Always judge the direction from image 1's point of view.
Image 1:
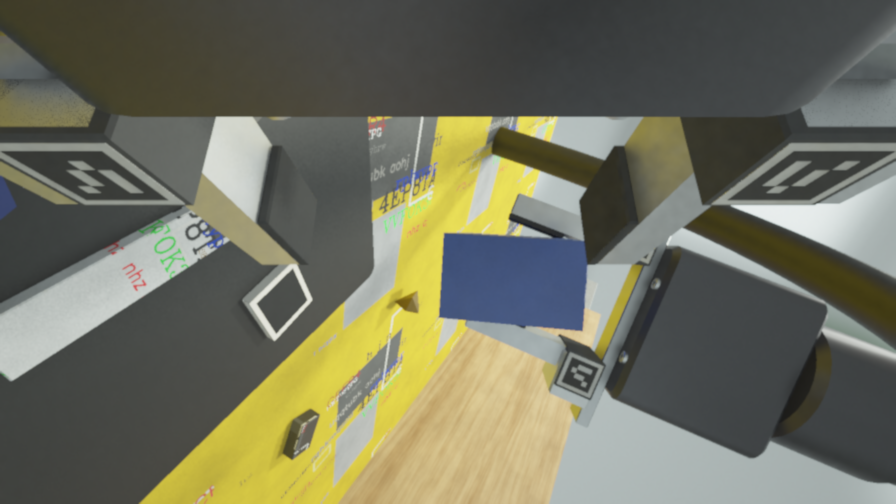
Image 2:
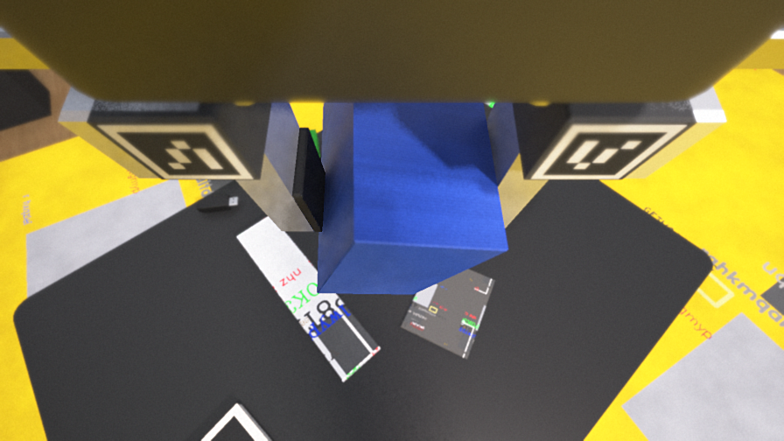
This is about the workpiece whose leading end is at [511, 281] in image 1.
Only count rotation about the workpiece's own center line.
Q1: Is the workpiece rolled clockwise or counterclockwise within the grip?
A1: counterclockwise

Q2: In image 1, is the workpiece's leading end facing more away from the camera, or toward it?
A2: toward
